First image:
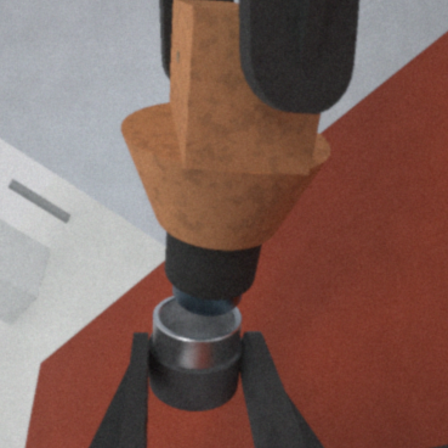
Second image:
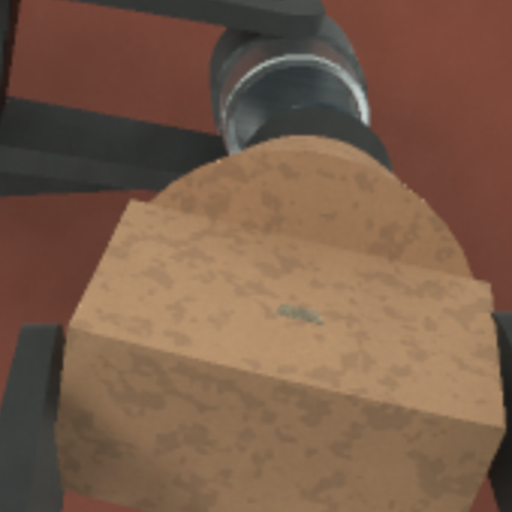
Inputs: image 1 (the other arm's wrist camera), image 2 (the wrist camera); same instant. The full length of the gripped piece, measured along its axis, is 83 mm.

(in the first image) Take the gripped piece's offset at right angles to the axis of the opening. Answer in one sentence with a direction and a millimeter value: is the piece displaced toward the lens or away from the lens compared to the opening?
It is displaced 4.9 mm away from the lens.
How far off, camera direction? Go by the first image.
4.9 mm too far from the camera.
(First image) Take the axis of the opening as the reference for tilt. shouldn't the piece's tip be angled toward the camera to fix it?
yes
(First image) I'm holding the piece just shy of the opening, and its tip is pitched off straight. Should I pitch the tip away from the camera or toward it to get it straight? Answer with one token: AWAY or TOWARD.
TOWARD
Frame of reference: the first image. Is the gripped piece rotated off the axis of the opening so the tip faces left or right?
left
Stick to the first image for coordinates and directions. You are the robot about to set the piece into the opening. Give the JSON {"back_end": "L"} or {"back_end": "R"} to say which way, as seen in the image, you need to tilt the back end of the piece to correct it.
{"back_end": "L"}
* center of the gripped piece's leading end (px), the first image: [206, 293]
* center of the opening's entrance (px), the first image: [197, 314]
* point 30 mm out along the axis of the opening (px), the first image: [202, 221]
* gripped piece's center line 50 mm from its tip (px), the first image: [225, 139]
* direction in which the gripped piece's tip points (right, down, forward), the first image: [-0.03, 0.77, 0.63]
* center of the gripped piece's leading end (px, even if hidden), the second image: [319, 155]
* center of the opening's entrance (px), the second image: [296, 125]
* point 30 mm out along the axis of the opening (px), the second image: [316, 204]
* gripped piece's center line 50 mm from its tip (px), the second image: [293, 307]
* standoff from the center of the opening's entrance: 4.8 mm
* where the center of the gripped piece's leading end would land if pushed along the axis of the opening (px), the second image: [316, 144]
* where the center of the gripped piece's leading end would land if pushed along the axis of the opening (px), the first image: [206, 306]
